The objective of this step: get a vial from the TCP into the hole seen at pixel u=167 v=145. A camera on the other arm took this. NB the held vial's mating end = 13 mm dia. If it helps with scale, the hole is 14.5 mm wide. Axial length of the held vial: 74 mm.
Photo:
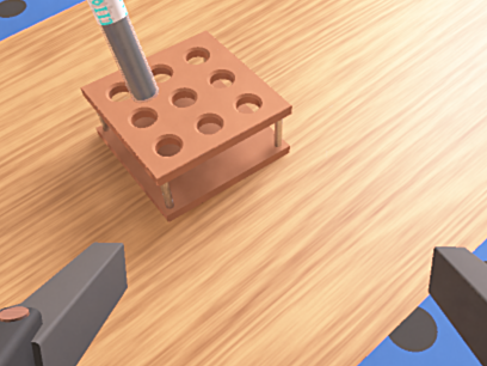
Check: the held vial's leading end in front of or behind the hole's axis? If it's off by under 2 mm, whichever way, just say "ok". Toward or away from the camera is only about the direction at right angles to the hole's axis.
In front
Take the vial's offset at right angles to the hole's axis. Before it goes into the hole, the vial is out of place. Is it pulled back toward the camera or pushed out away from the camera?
Pulled back
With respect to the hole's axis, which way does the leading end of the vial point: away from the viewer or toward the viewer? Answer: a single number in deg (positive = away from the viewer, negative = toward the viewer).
-15
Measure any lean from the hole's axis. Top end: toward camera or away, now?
away
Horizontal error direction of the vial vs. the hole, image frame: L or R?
L
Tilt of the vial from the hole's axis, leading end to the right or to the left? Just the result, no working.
Right
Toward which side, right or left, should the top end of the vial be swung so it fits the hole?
right
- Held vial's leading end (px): [146, 96]
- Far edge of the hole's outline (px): [165, 136]
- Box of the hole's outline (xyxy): [154, 135, 180, 155]
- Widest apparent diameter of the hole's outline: 26 px
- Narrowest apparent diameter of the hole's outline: 19 px
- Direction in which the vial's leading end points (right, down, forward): [0.24, 0.67, 0.70]
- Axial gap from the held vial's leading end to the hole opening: 43.0 mm
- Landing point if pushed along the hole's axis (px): [162, 159]
